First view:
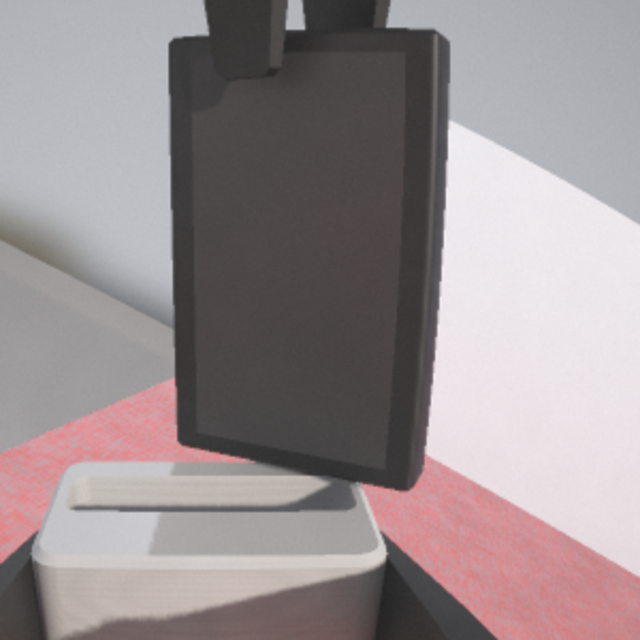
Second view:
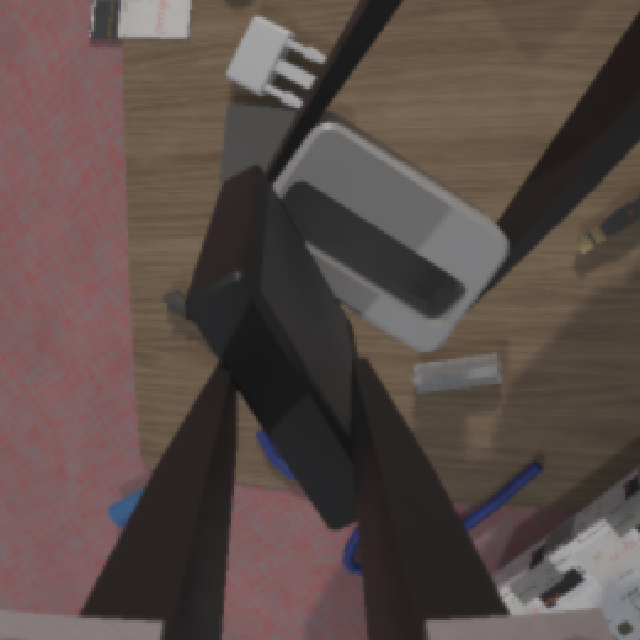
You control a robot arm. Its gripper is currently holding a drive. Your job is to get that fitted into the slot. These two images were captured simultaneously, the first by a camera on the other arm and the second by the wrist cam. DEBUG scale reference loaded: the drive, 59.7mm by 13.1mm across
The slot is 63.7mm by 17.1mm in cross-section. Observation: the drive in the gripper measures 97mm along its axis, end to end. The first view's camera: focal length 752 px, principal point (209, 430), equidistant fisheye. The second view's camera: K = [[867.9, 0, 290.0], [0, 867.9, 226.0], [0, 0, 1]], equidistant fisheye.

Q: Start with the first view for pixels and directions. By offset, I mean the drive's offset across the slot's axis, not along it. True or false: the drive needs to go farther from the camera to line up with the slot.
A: False

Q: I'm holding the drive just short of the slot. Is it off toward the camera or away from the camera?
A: It's off away from the camera.

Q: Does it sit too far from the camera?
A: Yes.

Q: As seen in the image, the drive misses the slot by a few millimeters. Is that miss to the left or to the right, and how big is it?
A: To the right, 19.4 mm

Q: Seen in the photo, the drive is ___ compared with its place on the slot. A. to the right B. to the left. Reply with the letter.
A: A

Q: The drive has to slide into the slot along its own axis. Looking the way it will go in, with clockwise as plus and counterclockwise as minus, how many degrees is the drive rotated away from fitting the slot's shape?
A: +28°

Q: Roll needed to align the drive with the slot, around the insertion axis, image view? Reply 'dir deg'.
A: ccw 28

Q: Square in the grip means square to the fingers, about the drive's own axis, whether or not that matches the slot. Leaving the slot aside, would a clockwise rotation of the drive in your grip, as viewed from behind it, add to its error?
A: No

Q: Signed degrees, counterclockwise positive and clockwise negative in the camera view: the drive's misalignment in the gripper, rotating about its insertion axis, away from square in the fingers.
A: 29°
